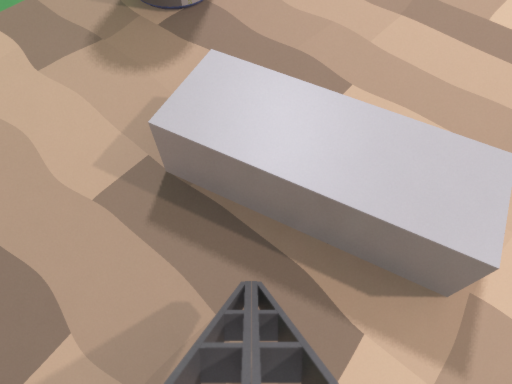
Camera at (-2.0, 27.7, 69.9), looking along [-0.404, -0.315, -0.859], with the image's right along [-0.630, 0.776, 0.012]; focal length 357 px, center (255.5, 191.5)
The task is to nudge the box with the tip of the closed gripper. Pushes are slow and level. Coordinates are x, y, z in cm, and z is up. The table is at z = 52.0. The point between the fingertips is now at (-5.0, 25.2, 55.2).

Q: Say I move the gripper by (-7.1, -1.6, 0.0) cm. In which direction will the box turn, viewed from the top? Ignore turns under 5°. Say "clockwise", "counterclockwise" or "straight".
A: straight

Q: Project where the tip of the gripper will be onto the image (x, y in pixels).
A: (316, 162)

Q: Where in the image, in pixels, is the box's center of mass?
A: (320, 163)
